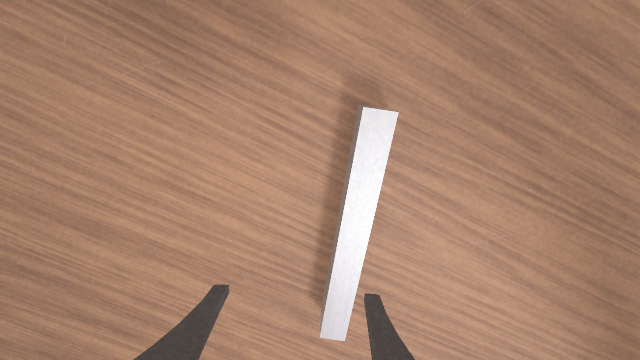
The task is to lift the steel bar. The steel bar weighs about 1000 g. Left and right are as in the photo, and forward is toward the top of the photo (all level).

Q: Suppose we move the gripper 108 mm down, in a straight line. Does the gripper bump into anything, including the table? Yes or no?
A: Yes

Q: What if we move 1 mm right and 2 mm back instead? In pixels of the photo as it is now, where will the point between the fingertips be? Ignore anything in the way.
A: (298, 296)

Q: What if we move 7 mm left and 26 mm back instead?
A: (281, 339)

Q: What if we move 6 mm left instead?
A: (281, 291)

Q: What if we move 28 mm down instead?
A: (303, 251)
